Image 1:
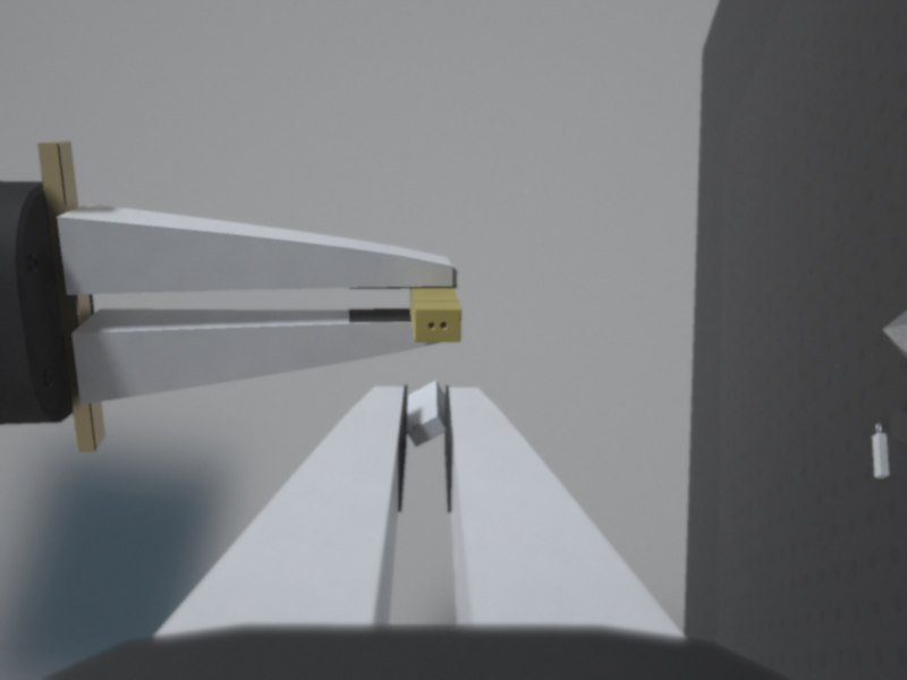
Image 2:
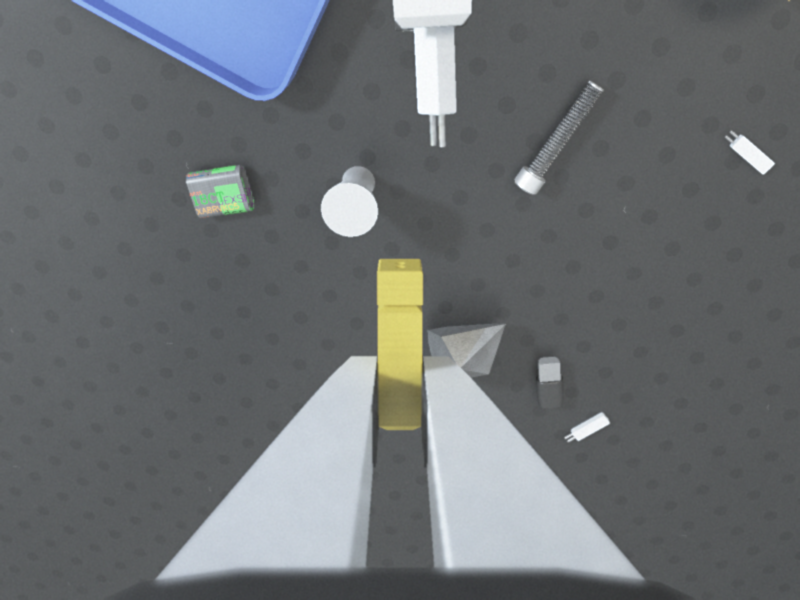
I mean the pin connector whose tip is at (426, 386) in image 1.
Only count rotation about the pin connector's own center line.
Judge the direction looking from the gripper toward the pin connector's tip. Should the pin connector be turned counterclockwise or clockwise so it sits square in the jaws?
Clockwise
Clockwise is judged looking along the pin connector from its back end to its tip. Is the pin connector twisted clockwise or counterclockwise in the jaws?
Counterclockwise
